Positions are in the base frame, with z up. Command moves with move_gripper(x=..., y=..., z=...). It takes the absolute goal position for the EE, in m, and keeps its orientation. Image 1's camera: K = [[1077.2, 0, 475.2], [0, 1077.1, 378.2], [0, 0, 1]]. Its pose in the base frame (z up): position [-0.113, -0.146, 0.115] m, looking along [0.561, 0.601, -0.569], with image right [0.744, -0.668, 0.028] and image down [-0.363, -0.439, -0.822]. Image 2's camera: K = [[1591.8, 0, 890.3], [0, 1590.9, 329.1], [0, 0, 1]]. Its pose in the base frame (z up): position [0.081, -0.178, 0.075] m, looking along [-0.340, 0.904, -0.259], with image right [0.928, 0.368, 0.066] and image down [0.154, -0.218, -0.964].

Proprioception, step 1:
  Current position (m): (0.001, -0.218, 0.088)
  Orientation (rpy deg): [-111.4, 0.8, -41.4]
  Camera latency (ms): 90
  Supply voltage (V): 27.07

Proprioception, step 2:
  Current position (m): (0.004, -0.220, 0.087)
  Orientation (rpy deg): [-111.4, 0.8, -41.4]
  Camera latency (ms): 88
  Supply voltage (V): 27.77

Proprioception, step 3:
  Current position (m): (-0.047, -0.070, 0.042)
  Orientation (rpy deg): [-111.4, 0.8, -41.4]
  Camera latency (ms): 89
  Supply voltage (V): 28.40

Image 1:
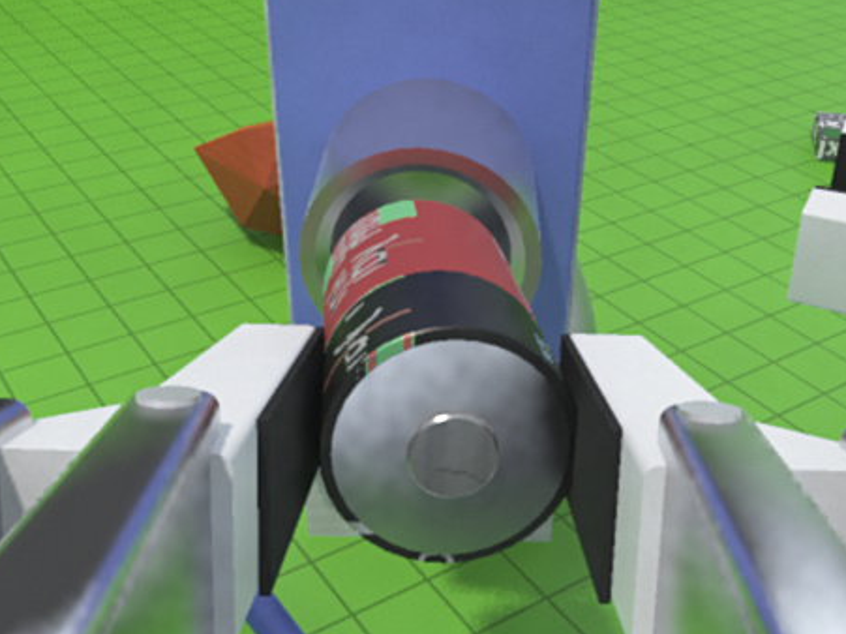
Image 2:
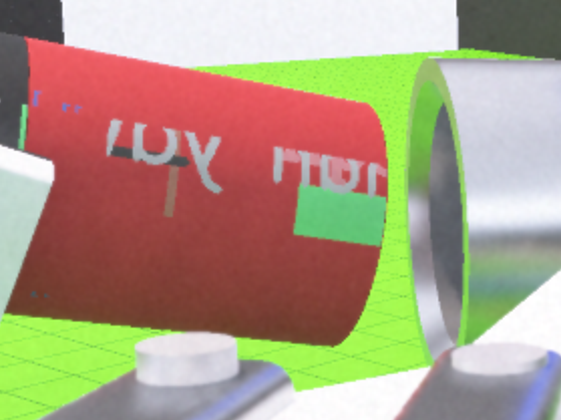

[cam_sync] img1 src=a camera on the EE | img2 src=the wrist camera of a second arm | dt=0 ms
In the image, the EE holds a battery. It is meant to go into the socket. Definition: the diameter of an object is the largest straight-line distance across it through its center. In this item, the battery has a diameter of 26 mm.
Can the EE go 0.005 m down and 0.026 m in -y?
move_gripper(x=-0.047, y=-0.096, z=0.037)

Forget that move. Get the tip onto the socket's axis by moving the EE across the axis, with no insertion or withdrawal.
move_gripper(x=-0.047, y=-0.070, z=0.042)

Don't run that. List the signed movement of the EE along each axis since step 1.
(-0.048, 0.148, -0.046)
